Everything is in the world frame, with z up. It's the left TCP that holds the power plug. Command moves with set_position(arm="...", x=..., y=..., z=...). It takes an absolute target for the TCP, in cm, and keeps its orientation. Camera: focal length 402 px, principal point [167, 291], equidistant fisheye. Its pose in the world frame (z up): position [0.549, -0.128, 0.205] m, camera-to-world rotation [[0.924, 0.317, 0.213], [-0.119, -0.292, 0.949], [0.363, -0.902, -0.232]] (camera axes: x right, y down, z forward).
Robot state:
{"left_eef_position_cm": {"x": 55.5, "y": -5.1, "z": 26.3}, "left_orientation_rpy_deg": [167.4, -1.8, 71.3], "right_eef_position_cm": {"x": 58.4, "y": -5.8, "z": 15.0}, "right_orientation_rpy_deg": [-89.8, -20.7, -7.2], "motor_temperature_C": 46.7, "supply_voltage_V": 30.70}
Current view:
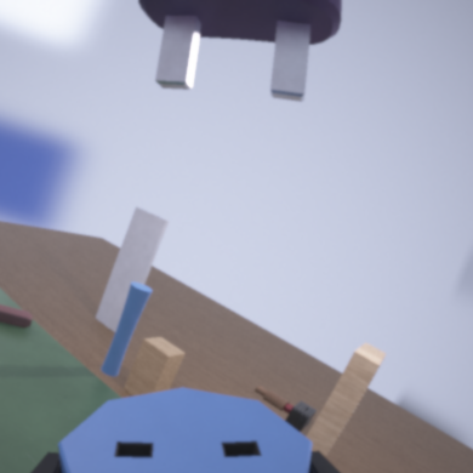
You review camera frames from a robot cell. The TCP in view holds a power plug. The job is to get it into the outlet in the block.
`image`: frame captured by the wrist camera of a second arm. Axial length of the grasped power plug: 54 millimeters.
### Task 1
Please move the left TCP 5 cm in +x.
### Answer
set_position(arm="left", x=60.5, y=-5.1, z=26.3)
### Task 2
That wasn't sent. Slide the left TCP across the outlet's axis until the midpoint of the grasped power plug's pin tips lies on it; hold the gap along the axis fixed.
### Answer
set_position(arm="left", x=54.8, y=-5.8, z=26.1)
